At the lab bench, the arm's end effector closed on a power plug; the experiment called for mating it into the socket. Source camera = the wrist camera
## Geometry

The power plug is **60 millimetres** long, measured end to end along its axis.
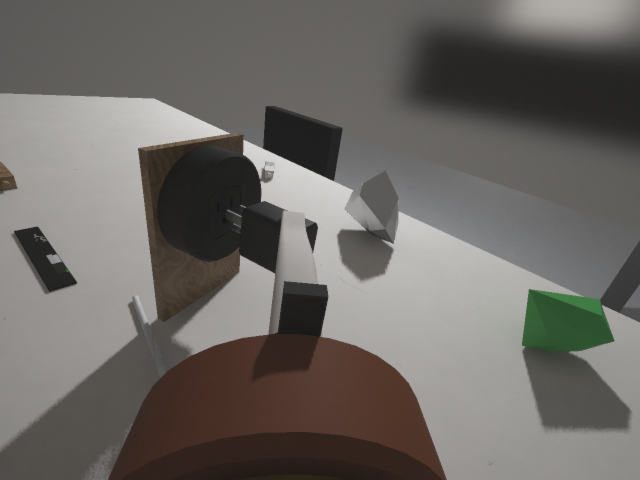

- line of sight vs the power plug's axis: 52°
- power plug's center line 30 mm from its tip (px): (267, 235)
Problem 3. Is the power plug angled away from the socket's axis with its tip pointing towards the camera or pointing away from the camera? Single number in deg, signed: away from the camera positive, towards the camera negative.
+2
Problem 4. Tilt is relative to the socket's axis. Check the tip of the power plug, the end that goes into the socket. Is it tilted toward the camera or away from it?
Away from it
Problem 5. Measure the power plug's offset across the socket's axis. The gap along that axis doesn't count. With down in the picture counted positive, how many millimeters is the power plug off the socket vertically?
2.2 mm
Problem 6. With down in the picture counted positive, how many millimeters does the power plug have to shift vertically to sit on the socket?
-2.2 mm
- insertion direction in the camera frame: [-0.87, -0.33, 0.36]
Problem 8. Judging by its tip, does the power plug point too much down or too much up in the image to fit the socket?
up
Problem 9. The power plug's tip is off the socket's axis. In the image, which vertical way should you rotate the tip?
Down
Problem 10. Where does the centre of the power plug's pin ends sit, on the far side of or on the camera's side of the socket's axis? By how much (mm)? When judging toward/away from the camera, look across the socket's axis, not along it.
far side, 1.6 mm
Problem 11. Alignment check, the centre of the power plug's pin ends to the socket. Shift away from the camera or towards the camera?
towards
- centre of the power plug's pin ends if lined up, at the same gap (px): (232, 214)
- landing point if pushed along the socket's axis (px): (225, 215)
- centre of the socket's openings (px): (225, 212)
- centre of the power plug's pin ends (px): (232, 218)
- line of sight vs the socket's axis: 53°
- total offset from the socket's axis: 2.7 mm
